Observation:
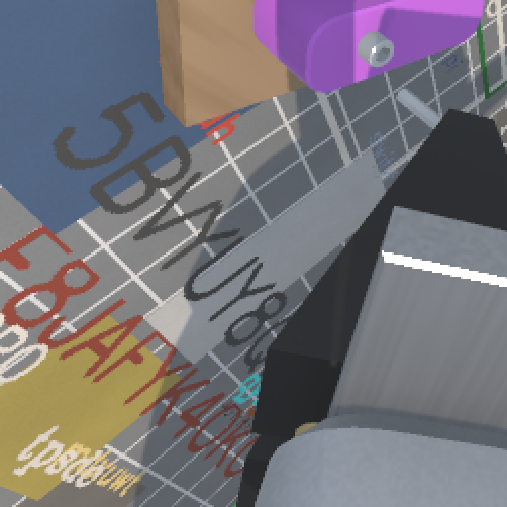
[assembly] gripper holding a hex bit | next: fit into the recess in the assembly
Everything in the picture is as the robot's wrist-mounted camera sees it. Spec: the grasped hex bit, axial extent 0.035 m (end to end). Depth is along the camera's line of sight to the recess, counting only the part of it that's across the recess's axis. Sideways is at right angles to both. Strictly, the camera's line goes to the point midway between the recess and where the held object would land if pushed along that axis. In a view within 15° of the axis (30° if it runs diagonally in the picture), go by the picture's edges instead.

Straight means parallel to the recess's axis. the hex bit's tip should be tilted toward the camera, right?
no

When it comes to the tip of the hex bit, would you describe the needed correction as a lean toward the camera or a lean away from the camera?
Away

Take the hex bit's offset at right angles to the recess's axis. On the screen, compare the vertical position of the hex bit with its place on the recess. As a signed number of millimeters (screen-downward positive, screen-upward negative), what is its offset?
+4.2 mm

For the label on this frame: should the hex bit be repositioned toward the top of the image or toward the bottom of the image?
Top
